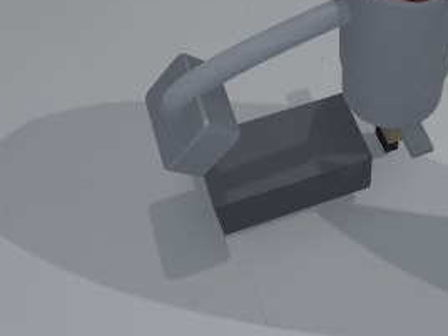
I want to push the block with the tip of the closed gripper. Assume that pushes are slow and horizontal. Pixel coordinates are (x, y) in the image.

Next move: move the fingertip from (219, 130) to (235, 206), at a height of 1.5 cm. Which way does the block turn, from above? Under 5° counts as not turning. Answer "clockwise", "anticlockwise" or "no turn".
anticlockwise
